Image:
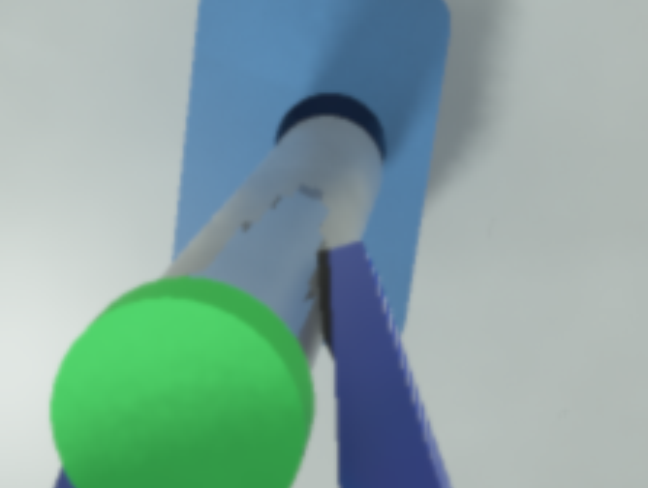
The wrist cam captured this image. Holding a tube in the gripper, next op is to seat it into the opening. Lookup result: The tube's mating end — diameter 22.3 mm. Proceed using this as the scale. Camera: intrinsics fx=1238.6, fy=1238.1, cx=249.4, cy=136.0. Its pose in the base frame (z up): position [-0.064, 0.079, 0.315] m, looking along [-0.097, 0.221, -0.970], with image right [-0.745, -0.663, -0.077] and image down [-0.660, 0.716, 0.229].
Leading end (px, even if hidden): (327, 169)
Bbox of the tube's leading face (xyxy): [279, 121, 377, 217]
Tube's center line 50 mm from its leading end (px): (291, 231)

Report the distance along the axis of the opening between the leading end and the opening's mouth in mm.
Can't tell exactly from nearly end-on: about 0 to 20 mm. A look from the side would settle it.
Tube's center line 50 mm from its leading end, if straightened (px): (323, 247)
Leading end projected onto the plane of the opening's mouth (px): (328, 157)

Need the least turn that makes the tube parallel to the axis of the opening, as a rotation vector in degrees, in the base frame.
[2, -7, 0]

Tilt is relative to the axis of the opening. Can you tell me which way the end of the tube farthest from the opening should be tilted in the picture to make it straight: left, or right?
Right

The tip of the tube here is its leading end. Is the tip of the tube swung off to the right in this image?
Yes.

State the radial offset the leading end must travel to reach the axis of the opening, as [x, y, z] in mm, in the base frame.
[1.3, -1.9, 0.0]

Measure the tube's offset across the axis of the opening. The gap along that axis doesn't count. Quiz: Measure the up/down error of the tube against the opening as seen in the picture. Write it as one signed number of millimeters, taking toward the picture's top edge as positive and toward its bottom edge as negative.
-2.3 mm

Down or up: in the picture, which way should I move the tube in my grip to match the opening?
up

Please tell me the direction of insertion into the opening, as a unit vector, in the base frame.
[0.00, 0.00, -1.00]

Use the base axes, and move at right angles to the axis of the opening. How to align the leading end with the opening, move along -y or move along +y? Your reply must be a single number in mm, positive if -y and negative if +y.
1.9

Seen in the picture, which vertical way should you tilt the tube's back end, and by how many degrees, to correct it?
Down, 3°

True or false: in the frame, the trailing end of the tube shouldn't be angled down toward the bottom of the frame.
False
